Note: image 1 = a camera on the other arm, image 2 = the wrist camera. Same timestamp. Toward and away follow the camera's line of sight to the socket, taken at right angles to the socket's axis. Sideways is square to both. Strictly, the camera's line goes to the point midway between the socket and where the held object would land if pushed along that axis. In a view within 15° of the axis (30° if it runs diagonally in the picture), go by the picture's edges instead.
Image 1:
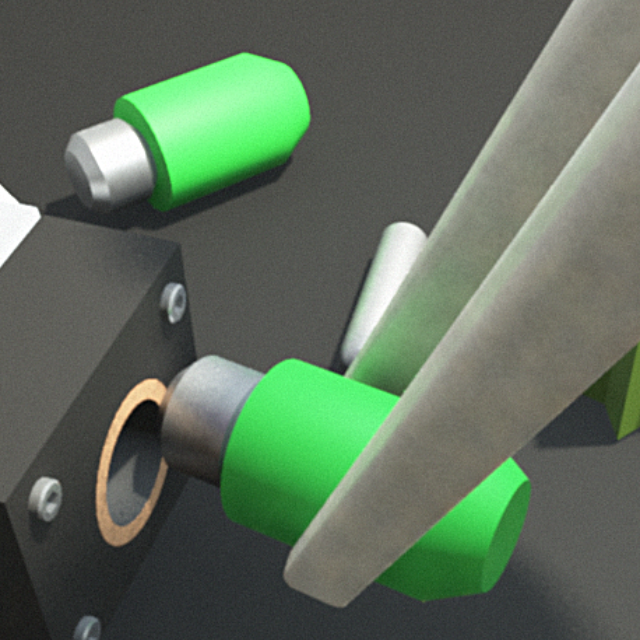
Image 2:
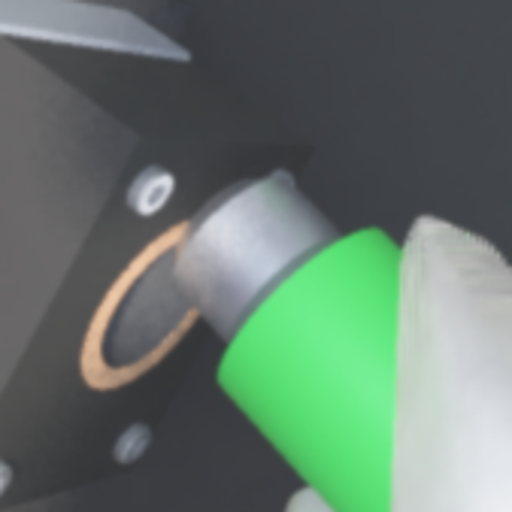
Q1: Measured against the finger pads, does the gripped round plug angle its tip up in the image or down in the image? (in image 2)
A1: up
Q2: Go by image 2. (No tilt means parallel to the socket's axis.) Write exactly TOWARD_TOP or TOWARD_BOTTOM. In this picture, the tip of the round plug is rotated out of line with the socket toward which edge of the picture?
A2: TOWARD_TOP
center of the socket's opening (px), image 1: [136, 462]
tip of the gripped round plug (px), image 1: [180, 407]
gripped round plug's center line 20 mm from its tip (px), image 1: [307, 457]
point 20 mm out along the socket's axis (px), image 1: [279, 497]
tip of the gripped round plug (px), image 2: [218, 218]
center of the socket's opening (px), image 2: [157, 302]
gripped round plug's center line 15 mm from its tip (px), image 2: [310, 316]
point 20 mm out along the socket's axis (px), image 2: [296, 410]
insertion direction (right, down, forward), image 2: [-0.78, -0.52, 0.35]
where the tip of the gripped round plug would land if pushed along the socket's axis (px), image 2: [210, 212]
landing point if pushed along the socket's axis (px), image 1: [172, 405]
